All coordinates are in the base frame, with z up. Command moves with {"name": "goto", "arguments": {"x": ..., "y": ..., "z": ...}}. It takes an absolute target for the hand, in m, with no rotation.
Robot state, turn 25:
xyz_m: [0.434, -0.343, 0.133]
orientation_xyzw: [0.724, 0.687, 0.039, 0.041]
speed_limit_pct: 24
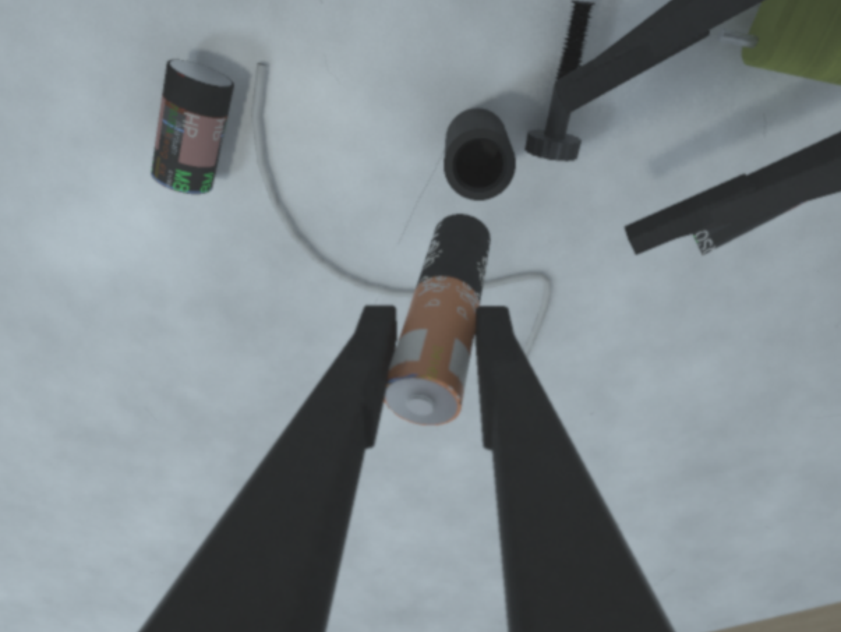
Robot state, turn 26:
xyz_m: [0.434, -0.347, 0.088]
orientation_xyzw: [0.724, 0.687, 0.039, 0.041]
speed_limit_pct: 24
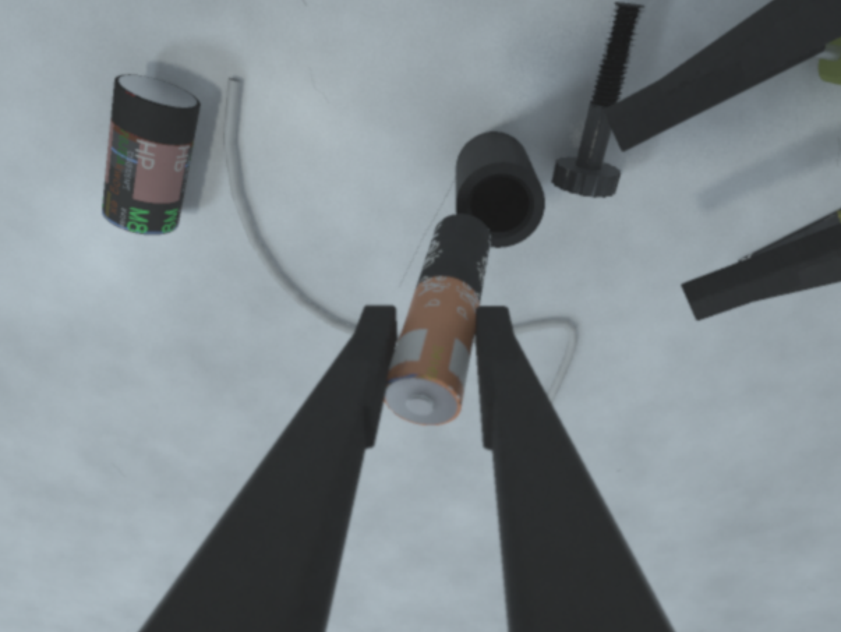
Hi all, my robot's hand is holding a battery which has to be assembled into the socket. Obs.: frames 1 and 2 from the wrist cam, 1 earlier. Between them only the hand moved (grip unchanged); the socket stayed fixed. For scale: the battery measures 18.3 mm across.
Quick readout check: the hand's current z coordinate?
0.088
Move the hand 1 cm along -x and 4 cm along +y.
{"name": "goto", "arguments": {"x": 0.424, "y": -0.307, "z": 0.088}}
